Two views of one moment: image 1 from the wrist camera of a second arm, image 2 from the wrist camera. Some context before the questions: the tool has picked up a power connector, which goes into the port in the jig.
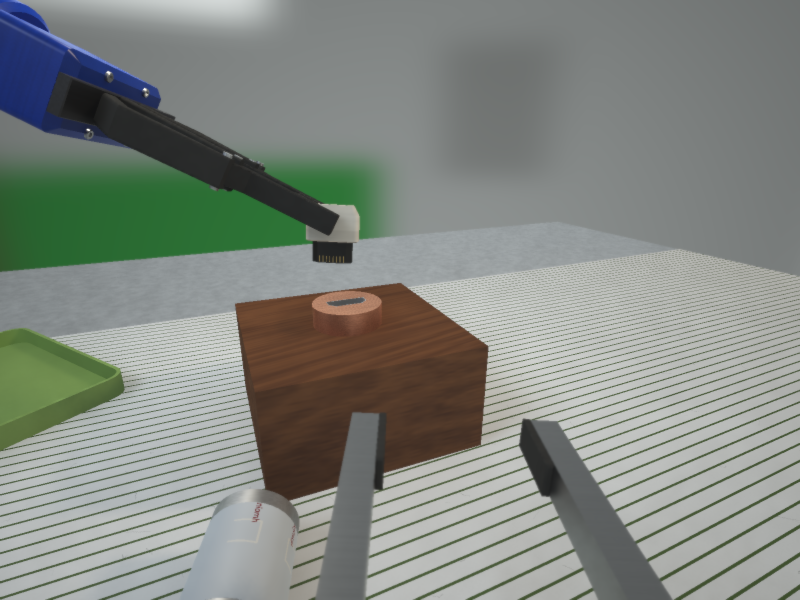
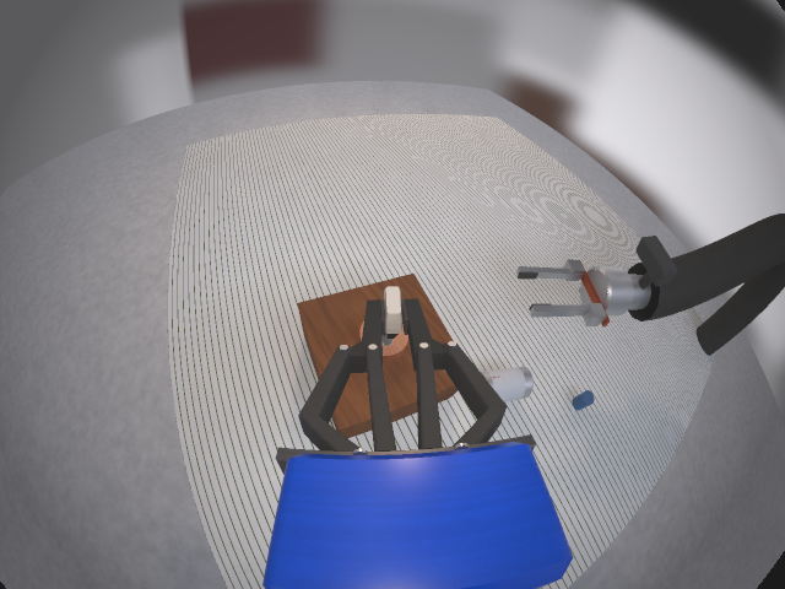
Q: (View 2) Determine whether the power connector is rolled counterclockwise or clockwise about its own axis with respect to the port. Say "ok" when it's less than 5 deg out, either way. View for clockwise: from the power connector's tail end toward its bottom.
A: clockwise
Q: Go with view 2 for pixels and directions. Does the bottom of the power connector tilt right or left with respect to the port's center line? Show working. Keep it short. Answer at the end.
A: Bottom at (392, 325)
30 mm back along its center line: (393, 301)
If it were straight, that would be at (398, 303)
The difference has a component of 5.9 px left
At about 1.48 px/mm, that's 5.9 / 1.48 = 4.0 mm
Its tail end leans asin(4.0 / 30) = 8° that way, so its bottom points right
=> right
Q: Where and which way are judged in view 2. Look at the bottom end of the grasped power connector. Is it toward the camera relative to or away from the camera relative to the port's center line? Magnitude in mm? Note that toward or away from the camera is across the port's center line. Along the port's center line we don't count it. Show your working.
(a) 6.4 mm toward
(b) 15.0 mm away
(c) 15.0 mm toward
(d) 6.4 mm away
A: View 2: bottom at (392, 325), port at (384, 333)
View 1: bottom at (332, 262), port at (347, 302)
Let g be the gap along the axis, d the offset away from view 2's camera, and s the offset to the right in view 2
s ≈ 4.5 mm
In view 2 it looks 6.9 mm out along the axis: 0.49 g + 0.87 d - 0.02 s = 6.9
In view 1 it looks 23.4 mm out along the axis: 0.94 g - 0.12 d - 0.32 s = 23.4
Solving: g = 25.6 mm, d = -6.4 mm
=> a
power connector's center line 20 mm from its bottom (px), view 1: (333, 226)
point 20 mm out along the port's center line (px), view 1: (345, 270)
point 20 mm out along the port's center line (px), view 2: (387, 321)
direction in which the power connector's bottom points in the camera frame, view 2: [0.01, 0.66, 0.75]
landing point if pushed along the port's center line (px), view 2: (387, 341)
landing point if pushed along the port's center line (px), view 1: (334, 303)
